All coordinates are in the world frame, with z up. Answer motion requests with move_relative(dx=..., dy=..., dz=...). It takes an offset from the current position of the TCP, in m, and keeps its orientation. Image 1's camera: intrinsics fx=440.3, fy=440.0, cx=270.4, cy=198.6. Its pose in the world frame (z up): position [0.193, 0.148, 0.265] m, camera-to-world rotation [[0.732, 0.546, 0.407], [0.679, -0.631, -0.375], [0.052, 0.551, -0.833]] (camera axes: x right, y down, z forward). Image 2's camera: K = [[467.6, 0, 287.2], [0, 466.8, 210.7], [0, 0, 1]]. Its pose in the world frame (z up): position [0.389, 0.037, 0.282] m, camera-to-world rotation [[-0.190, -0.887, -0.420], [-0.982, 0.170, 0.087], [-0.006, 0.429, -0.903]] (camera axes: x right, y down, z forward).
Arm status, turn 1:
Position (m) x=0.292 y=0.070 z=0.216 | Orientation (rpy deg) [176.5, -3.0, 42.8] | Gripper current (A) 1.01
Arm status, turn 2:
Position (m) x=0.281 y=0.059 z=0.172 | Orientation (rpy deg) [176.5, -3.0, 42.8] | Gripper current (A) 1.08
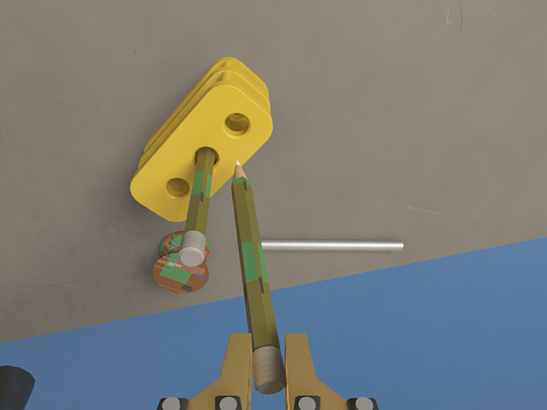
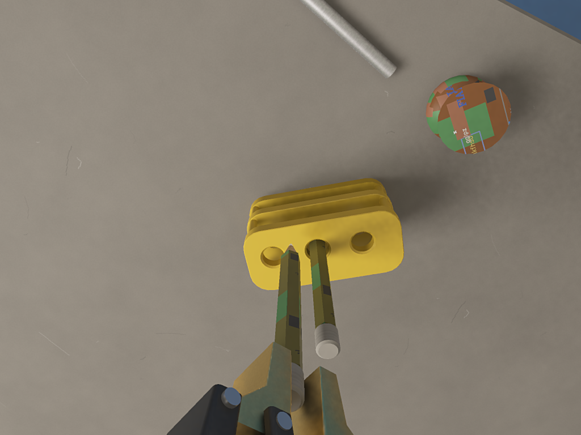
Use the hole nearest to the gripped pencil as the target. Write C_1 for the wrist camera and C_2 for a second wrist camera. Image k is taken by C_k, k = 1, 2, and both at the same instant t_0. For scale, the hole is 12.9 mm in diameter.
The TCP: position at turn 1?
x=0.292 y=0.070 z=0.216
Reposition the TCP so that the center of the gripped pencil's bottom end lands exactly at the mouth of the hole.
move_relative(dx=-0.011, dy=0.012, dz=-0.008)
